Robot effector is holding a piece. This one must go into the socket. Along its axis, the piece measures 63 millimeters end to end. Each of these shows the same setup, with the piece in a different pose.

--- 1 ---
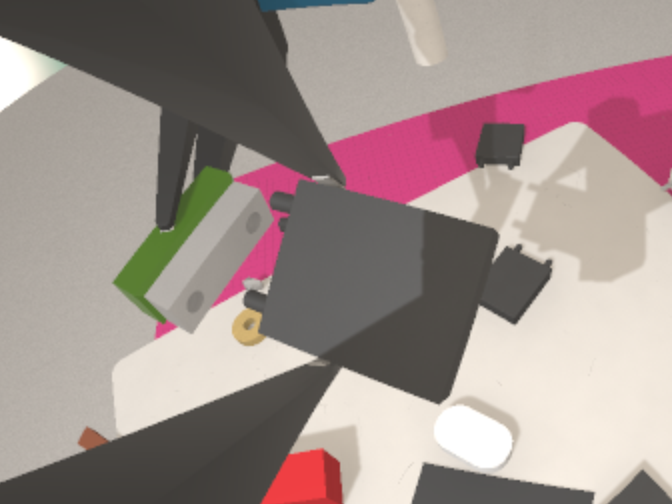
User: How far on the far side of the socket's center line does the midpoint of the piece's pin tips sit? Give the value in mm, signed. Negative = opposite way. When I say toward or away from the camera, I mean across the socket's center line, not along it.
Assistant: 5
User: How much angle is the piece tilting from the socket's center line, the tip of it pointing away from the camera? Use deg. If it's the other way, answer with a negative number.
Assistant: -1.1
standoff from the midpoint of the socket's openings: 6 mm

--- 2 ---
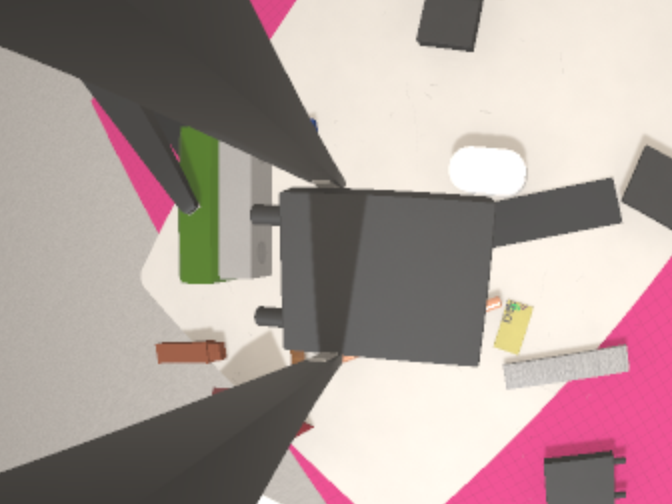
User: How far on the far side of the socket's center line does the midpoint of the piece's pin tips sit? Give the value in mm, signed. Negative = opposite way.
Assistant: -8
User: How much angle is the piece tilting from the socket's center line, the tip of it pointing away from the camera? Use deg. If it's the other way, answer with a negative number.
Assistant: -5.1
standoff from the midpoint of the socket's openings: 2 mm

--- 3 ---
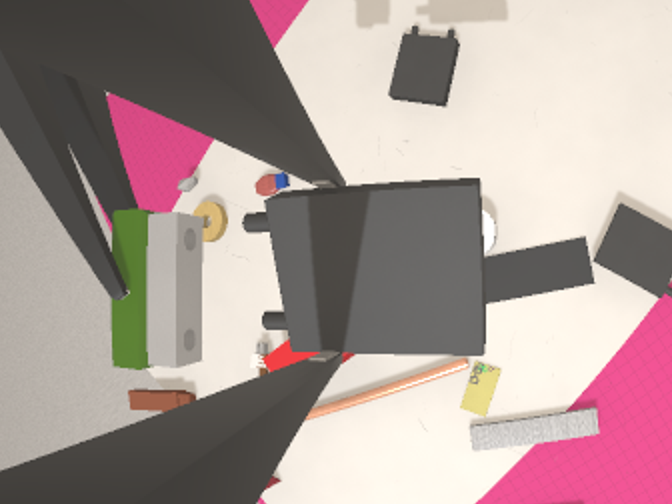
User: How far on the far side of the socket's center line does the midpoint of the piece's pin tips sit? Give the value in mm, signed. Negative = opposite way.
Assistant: 5
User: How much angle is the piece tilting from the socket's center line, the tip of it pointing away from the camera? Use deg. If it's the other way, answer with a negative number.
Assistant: 3.8
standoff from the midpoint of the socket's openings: 19 mm

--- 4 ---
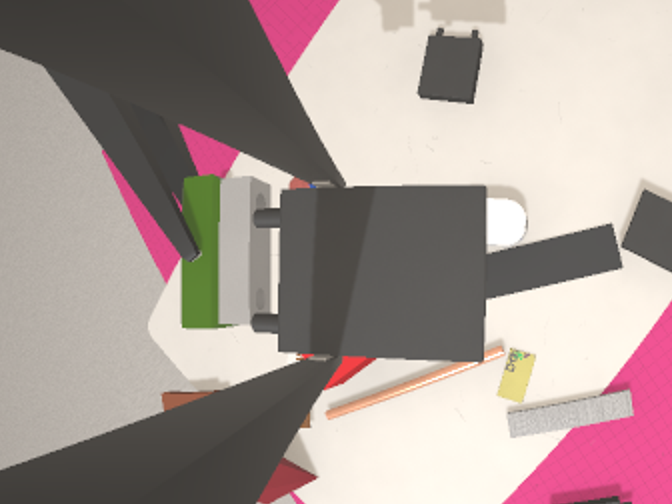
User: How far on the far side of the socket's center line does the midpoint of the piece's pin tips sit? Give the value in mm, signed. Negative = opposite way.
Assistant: -11
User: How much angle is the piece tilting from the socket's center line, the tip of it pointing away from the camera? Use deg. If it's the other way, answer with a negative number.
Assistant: -1.9
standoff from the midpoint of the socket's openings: 3 mm

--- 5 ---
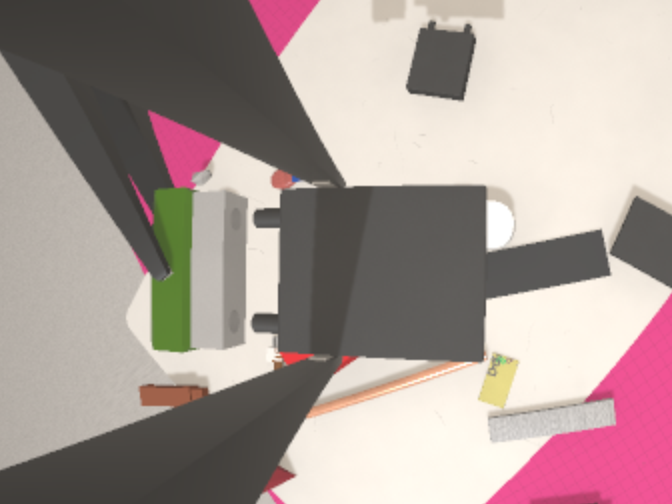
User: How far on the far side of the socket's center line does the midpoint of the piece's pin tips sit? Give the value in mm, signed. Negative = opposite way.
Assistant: 0
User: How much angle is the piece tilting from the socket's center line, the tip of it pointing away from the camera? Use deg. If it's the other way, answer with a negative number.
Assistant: 0.0
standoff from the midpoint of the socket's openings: 6 mm

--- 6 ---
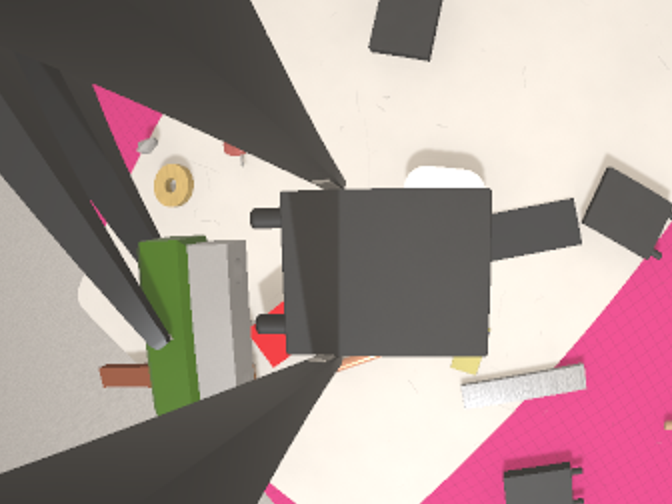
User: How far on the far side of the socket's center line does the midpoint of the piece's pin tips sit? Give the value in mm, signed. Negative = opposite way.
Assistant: 10
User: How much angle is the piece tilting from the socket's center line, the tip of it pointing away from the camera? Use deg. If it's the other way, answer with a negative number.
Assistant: 0.0
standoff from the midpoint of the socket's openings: 0 mm

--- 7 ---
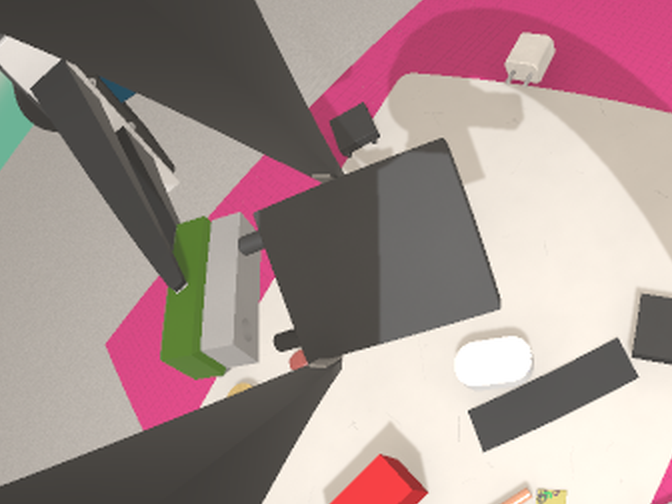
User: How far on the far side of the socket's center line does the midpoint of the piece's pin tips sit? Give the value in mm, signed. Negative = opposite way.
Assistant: -3
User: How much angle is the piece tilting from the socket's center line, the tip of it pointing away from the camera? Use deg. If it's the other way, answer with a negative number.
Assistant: 5.2
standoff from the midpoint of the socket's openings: 4 mm
